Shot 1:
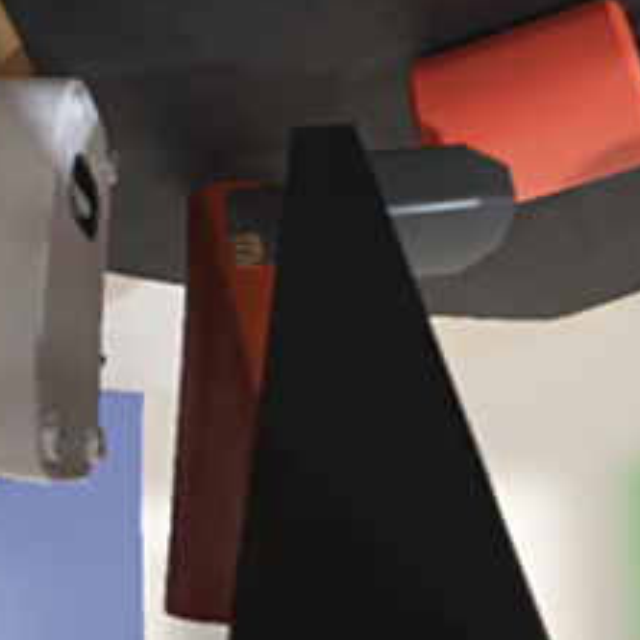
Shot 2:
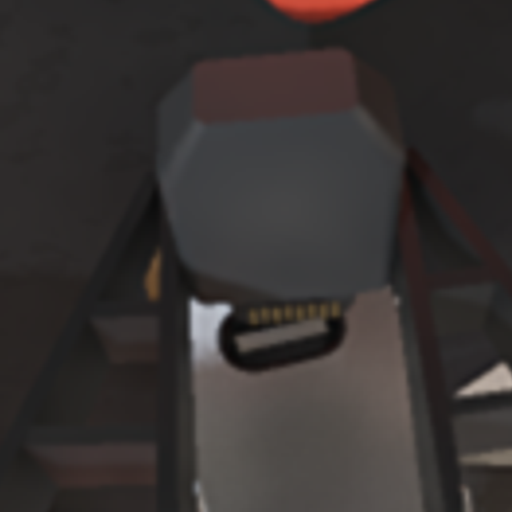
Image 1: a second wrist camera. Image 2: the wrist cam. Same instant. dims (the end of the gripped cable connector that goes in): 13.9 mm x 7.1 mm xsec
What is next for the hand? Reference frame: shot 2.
Tilt the gripped cable connector's rear end 2.8 degrees to the right, pivoting on its leading end. Roll it 10.5 degrees anticlockwise, as seen from its rear end. Shift the gripped cable connector 1.1 mm to the left and 4.2 mm further from the camera. Then guide it straight in.
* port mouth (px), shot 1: (85,198)
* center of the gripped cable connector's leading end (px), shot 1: (231,228)
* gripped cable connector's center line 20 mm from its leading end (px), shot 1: (383,218)
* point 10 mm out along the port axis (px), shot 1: (157,198)
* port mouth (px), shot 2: (281,331)
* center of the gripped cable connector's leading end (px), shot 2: (292,292)
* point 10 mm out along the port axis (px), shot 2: (282,297)
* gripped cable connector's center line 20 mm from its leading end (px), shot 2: (284,196)
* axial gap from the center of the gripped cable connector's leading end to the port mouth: 19.9 mm
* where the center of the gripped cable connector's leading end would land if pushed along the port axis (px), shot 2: (290,361)
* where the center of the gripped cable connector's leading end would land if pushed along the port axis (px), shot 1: (82,228)
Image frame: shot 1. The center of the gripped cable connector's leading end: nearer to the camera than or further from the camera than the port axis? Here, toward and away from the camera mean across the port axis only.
nearer
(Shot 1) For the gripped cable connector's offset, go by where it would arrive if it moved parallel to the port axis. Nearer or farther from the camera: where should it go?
farther
